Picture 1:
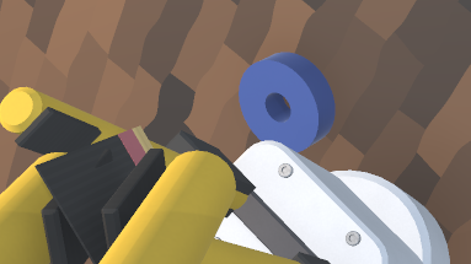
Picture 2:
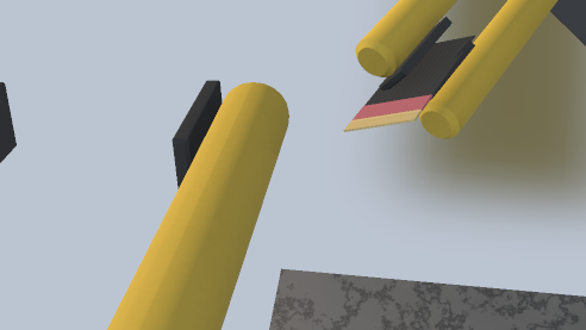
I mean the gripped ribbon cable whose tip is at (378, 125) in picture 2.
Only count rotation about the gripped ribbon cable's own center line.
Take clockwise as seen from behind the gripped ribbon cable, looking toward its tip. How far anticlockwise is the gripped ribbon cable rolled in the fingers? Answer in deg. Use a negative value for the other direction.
27.1
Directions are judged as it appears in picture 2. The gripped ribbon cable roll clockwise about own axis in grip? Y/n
Yes
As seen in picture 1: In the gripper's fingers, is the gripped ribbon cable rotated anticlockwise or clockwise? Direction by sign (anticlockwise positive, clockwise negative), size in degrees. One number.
27.1
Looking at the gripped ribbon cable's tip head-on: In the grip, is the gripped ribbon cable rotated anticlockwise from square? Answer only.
No
